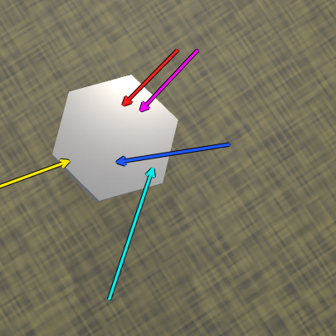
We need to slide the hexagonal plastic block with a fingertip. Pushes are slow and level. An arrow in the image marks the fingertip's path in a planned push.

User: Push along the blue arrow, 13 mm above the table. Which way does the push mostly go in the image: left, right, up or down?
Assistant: left

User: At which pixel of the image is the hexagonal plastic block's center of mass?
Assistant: (112, 142)

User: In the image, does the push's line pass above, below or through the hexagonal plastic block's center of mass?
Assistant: Below it

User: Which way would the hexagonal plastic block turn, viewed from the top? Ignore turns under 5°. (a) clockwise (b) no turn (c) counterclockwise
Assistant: a
